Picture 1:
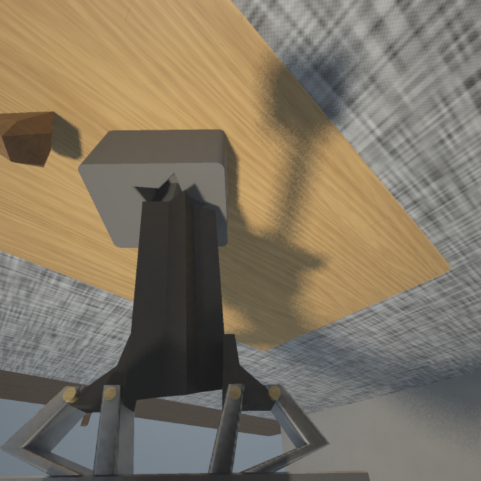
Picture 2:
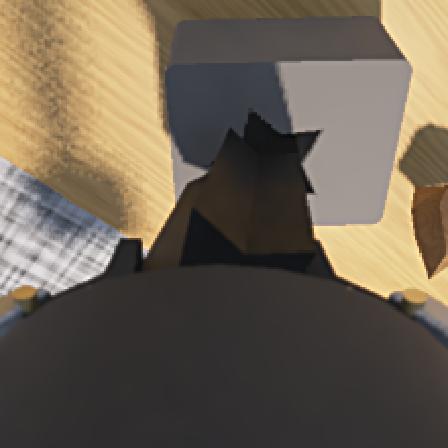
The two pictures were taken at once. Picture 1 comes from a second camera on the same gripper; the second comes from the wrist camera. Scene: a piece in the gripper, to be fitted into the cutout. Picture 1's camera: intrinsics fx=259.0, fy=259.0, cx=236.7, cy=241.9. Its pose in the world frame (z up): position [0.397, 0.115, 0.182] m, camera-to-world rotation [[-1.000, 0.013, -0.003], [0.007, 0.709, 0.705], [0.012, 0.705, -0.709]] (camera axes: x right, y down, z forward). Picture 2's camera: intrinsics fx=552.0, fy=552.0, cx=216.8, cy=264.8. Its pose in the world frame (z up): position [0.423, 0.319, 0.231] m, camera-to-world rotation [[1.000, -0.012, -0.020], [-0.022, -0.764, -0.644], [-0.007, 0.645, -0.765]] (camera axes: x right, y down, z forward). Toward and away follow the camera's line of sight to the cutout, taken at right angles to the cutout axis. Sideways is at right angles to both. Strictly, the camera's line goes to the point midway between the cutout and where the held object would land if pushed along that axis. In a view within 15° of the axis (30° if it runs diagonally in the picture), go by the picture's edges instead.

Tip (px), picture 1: (178, 212)
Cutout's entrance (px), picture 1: (169, 204)
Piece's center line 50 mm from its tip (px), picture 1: (178, 293)
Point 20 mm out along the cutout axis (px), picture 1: (163, 225)
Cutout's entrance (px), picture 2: (268, 164)
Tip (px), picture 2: (247, 186)
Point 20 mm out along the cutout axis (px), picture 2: (271, 193)
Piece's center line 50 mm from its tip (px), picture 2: (238, 232)
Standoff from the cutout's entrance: 11 mm
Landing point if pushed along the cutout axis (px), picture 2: (246, 170)
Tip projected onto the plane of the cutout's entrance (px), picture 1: (181, 201)
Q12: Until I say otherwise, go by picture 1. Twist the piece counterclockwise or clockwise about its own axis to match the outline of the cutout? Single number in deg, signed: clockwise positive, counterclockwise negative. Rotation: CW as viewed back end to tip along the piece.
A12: -1
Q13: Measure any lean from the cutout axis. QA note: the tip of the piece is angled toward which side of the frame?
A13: Left
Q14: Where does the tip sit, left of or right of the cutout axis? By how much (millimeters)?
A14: Right, 7 mm
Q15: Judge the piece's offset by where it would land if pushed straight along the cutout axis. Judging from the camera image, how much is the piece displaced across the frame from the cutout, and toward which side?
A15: 7 mm toward the right
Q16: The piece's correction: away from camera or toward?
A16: Away from the camera.
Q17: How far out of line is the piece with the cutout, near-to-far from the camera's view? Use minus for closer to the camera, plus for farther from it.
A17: -5 mm
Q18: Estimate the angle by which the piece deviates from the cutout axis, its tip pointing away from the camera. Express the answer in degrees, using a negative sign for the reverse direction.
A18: -14
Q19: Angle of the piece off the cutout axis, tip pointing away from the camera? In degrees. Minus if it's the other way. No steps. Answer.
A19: -14
